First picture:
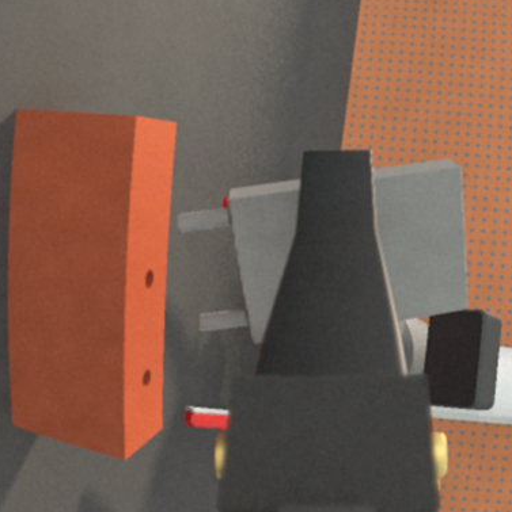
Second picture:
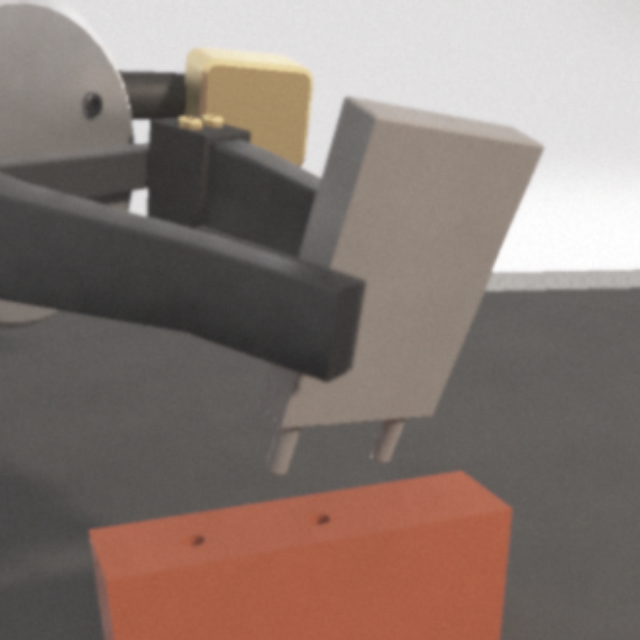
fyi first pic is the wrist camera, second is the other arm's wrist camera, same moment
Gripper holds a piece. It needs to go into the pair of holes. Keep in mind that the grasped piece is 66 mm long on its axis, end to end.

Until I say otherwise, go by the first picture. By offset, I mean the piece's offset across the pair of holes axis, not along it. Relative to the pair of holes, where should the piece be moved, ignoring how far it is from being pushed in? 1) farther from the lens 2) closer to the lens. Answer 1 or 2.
1

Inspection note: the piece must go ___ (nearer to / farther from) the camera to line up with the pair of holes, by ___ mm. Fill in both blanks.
Farther from, 5.7 mm

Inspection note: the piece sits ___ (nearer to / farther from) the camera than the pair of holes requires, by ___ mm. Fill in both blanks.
Nearer to, 5.7 mm

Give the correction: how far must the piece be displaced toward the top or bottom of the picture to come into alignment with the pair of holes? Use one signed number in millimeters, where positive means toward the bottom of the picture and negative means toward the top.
+14.9 mm

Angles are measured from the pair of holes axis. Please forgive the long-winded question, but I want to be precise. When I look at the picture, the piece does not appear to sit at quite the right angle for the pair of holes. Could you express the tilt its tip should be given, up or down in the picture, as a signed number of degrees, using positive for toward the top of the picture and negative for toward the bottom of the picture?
+16°

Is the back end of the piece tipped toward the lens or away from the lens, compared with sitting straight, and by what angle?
Away from the lens, 12°

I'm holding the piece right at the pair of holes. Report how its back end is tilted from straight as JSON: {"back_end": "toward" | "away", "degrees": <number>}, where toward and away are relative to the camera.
{"back_end": "away", "degrees": 12}

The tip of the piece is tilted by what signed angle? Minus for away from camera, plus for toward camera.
+12°
